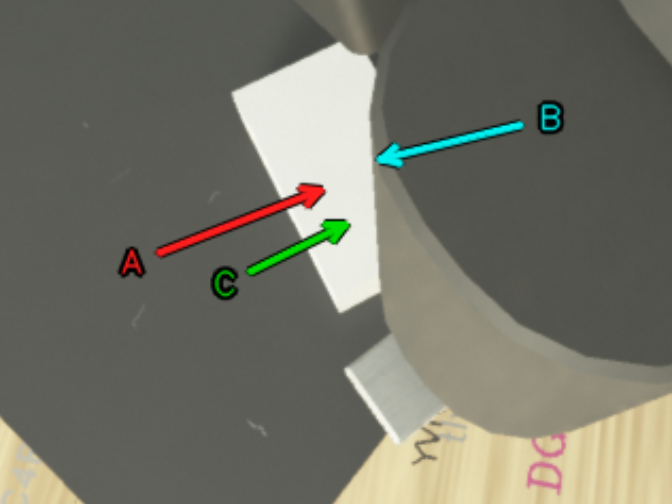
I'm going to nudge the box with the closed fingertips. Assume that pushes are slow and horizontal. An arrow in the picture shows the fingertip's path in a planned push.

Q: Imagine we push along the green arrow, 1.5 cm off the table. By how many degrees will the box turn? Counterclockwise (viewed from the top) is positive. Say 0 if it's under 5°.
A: 22
